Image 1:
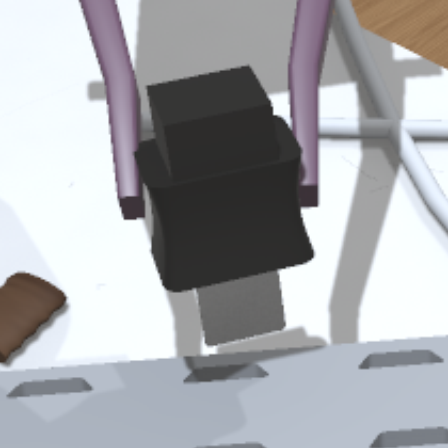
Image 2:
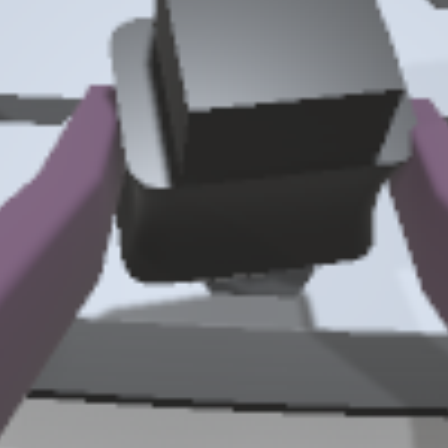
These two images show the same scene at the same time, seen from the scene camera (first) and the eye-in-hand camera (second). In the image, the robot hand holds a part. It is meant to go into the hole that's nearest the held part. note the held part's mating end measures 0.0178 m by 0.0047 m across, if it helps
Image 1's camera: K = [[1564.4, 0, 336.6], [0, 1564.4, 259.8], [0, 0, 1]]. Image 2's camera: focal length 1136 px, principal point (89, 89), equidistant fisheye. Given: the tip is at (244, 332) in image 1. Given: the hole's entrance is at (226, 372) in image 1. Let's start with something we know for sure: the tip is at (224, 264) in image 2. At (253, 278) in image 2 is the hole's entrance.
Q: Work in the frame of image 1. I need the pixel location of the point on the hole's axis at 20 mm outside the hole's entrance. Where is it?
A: (217, 295)
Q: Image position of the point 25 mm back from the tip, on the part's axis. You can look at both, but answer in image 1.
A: (229, 233)
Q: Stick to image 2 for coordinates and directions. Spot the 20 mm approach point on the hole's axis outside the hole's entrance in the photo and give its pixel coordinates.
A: (264, 216)
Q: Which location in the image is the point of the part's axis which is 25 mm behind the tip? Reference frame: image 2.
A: (244, 177)
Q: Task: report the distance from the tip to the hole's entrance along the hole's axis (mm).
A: 8.6 mm
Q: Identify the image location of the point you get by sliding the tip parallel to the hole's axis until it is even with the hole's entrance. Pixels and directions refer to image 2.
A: (221, 289)
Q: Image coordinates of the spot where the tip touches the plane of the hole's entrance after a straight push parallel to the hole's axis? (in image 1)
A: (247, 365)
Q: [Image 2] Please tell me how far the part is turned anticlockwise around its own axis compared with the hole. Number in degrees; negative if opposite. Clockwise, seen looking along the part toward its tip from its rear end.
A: +12
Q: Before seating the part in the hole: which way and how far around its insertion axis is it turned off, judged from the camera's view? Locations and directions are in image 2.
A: counterclockwise 12°
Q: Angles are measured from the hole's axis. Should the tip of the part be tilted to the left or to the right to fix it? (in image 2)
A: The tip should be tilted to the right.
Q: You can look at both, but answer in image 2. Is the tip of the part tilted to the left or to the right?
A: The tip is tilted to the left.
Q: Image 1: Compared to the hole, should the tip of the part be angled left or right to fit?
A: Left.
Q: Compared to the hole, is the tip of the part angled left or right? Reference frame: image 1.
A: Right.
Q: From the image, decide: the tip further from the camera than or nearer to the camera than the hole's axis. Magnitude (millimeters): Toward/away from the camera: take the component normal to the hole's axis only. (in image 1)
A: further, 1.8 mm
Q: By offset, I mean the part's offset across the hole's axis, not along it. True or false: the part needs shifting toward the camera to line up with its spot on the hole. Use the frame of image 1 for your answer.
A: True
